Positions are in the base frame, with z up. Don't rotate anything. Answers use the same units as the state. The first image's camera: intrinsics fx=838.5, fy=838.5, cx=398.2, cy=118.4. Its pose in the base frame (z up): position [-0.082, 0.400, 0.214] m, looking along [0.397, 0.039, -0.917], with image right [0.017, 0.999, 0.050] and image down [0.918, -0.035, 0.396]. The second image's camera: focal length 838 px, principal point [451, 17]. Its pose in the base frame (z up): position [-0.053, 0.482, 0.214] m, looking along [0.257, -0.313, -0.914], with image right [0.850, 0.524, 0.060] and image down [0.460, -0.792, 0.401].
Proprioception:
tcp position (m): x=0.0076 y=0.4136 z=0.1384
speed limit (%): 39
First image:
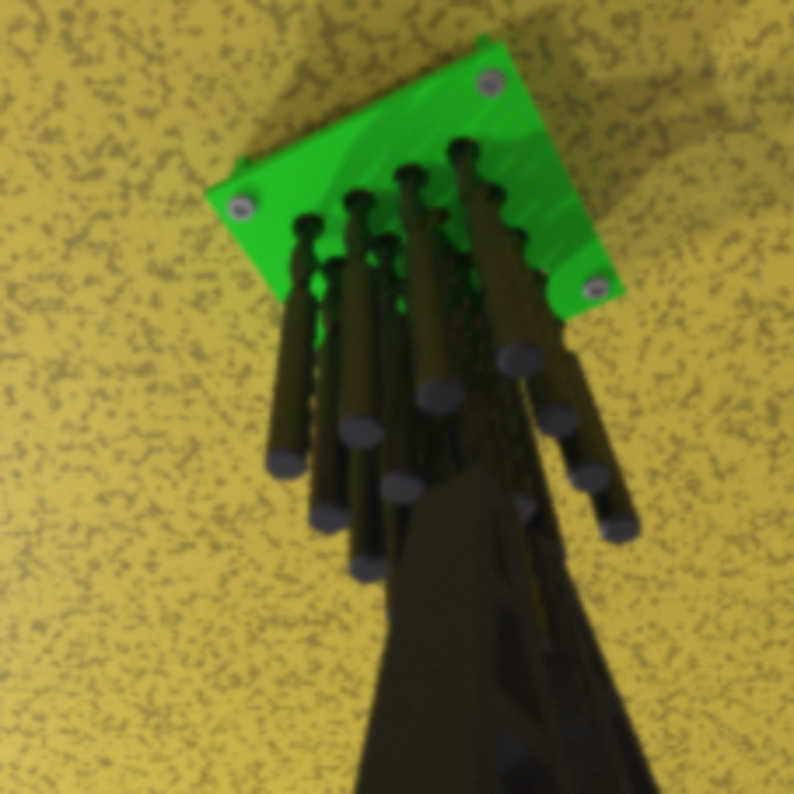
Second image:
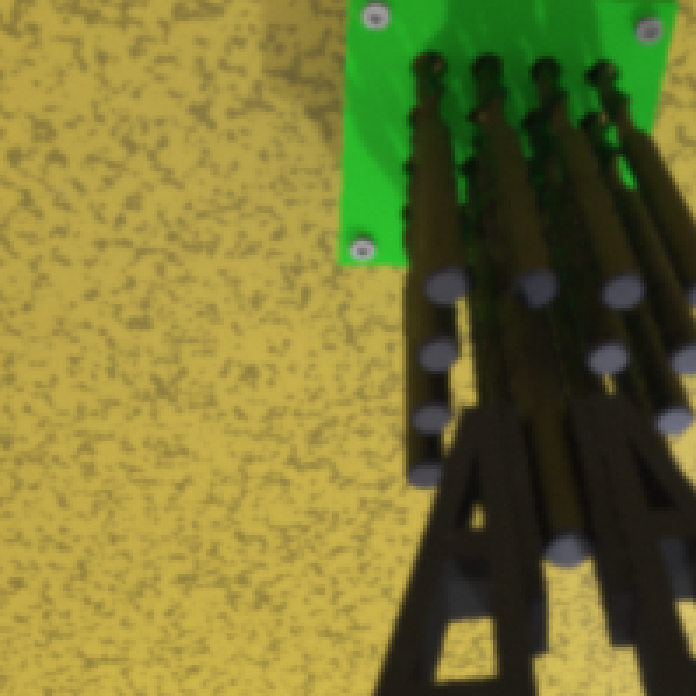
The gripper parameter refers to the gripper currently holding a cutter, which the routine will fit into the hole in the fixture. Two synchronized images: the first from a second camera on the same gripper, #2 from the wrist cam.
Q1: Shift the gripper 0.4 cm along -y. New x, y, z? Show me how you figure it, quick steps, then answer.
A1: Now at x=0.0076 y=0.4136 z=0.1384
Move by x=0.0000 y=-0.0040 z=0.0000
x: 0.0076 + 0.0000 = 0.0076
y: 0.4136 - 0.0040 = 0.4096
z: 0.1384 + 0.0000 = 0.1384
Answer: x=0.0076 y=0.4096 z=0.1384
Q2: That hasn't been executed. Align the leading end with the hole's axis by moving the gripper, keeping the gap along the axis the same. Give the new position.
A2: x=0.0076 y=0.4136 z=0.1384
